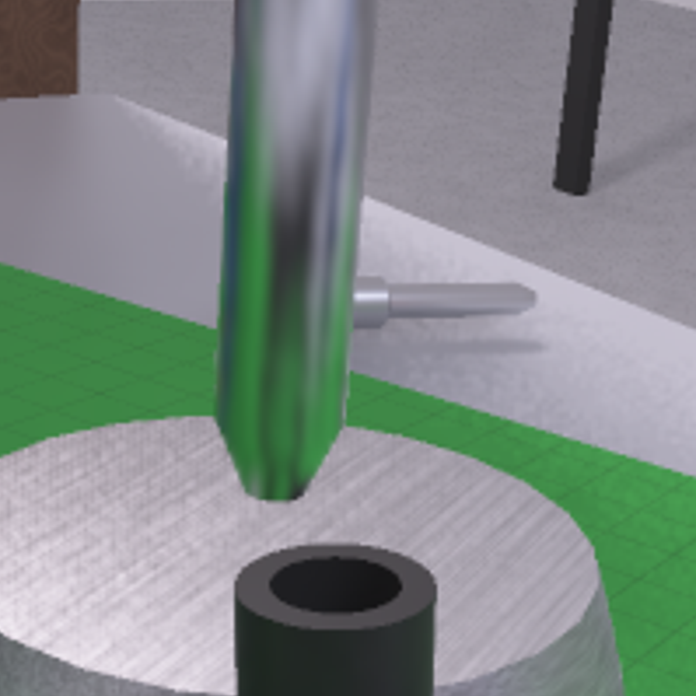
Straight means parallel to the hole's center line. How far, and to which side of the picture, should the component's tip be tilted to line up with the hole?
4° to the right
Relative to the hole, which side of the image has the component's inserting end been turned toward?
Left
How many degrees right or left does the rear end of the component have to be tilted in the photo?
4° left.
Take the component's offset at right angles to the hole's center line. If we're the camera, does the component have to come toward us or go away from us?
away from us
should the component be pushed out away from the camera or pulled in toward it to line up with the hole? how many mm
pushed out away from the camera, 1.9 mm
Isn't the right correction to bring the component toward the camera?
No
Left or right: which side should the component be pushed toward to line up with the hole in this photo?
right
